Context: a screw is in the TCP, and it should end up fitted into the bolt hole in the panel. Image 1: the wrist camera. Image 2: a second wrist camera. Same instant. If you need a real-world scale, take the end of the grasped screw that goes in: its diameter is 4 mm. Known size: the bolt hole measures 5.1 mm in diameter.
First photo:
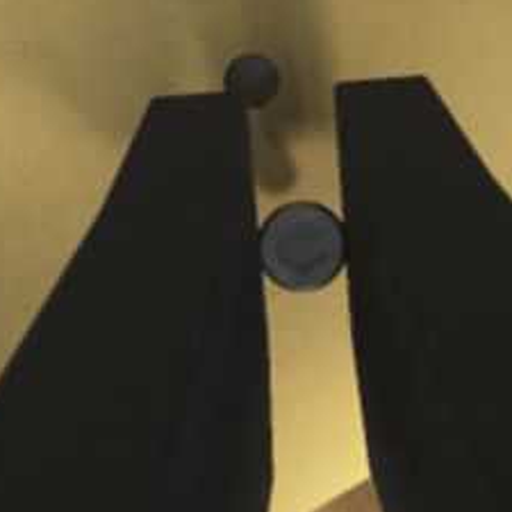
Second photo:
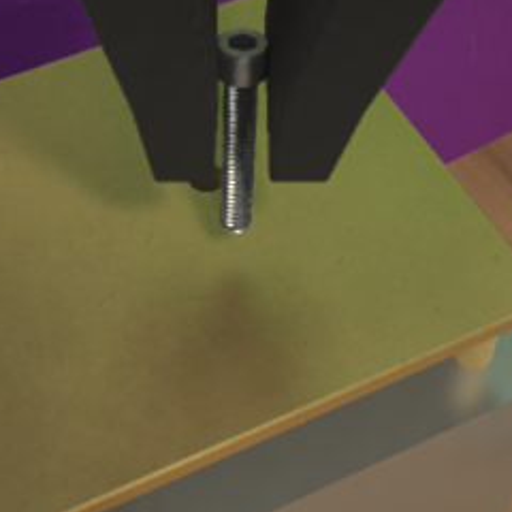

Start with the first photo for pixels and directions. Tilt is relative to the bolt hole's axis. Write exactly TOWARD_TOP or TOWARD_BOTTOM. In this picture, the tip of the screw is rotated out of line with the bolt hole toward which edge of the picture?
TOWARD_BOTTOM

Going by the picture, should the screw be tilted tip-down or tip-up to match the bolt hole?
tip-up

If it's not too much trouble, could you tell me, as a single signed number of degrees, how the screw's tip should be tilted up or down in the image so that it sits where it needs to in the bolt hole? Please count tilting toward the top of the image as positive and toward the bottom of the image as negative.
+8°

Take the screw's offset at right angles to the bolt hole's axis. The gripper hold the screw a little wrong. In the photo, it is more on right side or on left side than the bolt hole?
Right side

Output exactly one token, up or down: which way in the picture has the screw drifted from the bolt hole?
down

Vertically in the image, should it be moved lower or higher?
Higher

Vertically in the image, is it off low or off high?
Low
